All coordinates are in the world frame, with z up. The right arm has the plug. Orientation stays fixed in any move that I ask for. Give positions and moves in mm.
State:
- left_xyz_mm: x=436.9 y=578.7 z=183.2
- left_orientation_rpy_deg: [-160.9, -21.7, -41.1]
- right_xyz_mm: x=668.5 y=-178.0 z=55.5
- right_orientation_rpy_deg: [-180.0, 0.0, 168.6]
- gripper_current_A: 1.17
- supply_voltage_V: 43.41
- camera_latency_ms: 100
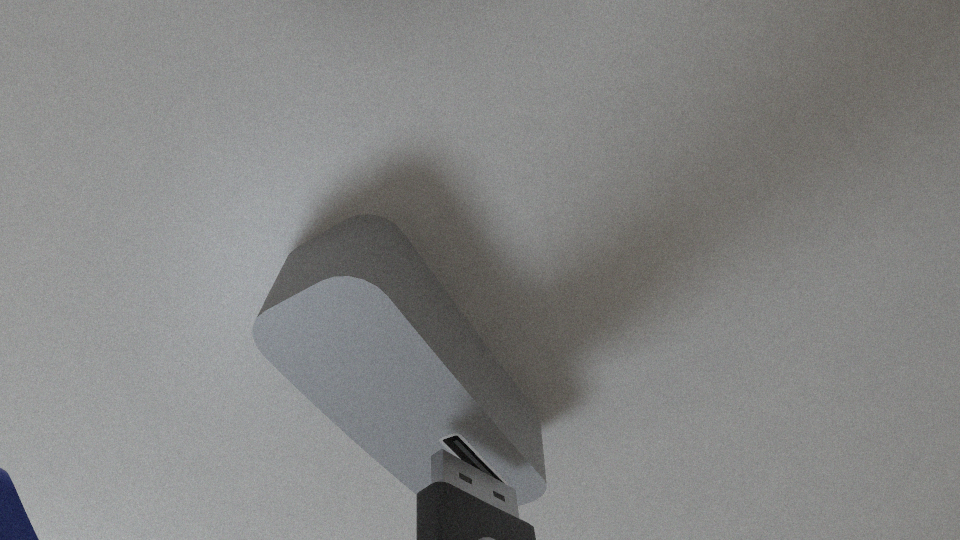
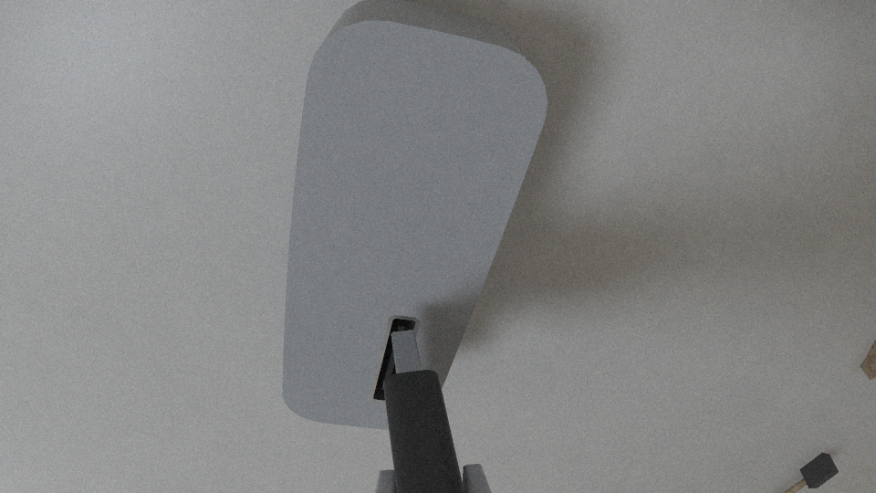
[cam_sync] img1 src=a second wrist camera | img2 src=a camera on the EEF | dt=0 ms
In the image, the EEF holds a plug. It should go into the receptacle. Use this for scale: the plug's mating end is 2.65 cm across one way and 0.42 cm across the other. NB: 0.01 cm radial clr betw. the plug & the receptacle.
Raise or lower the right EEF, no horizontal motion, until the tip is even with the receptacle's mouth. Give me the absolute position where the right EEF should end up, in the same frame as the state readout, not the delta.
x=668.5 y=-178.0 z=49.2
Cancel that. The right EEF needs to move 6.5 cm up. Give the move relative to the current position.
x=0.0 y=0.0 z=65.0
